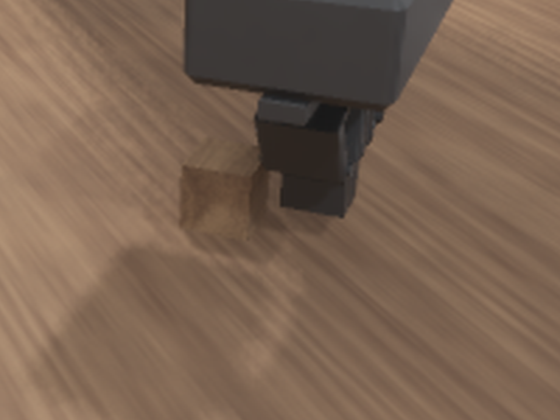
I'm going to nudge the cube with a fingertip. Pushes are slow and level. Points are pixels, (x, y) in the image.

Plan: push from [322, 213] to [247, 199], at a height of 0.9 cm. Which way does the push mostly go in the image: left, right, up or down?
left

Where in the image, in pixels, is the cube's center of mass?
[225, 188]

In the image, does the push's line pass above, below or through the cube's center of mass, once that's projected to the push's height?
Through it

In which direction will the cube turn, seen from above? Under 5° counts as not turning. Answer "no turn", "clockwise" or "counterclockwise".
no turn
